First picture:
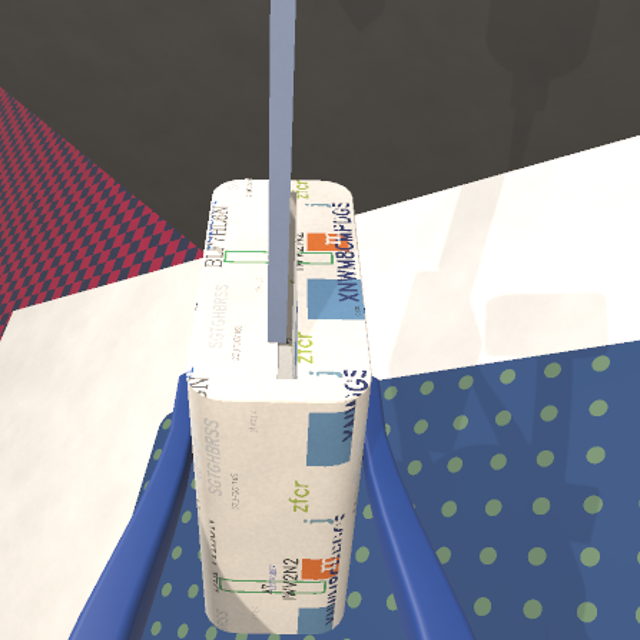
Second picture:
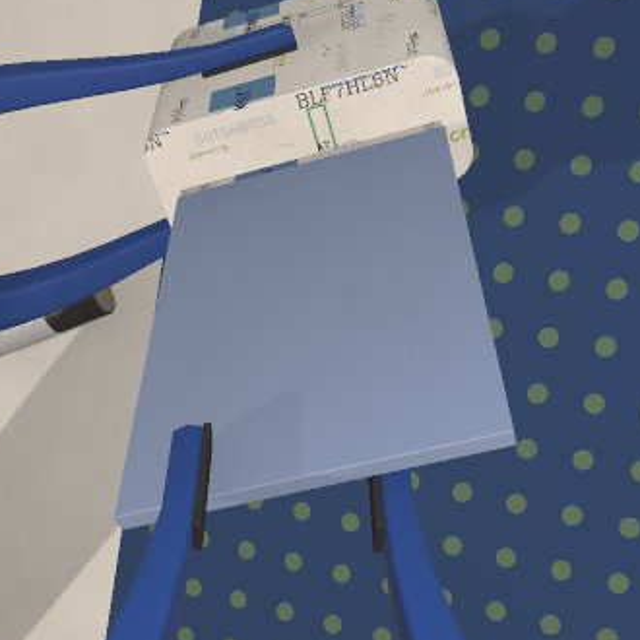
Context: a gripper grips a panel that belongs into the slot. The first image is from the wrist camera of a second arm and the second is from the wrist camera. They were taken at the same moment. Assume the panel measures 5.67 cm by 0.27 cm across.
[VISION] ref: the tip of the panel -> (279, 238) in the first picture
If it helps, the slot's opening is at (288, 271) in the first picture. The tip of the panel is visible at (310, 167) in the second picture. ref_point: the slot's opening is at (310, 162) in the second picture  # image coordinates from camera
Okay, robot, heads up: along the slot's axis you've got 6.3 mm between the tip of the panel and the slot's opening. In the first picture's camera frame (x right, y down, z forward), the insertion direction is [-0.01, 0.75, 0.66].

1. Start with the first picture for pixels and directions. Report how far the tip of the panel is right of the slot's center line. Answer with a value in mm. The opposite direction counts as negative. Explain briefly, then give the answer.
Tip at (279, 238), slot at (288, 271)
Gap along the axis ≈ 6.3 mm
Pushed straight in, it lands at (278, 269)
Its miss has a component of 9.8 px left
Scale that way ≈ 5.73 px/mm
Offset = 9.8 / 5.73 = 1.7 mm
Answer: -1.7
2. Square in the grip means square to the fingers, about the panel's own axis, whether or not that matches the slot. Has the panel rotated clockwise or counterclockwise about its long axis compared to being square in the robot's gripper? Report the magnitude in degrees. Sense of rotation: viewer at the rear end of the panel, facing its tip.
counterclockwise, 17°
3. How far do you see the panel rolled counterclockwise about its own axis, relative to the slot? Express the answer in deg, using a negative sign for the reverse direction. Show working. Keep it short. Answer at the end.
Across its tip, its midline runs from (271, 238) to (287, 239)
Matched to the slot, that would run from (271, 238) to (287, 239)
So it's rolled about 0°
Answer: 0
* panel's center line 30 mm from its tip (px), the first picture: (282, 62)
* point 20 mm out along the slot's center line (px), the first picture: (291, 166)
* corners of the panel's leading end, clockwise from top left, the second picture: (178, 196), (444, 125), (447, 137), (182, 207)
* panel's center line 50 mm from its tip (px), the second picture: (310, 294)
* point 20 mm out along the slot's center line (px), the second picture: (310, 206)
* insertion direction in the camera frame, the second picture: [0.00, -0.64, 0.77]
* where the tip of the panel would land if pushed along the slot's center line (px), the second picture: (310, 154)
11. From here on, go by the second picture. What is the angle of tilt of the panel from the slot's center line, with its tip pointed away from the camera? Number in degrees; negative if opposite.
0
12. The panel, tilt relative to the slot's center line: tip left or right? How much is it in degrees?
0°
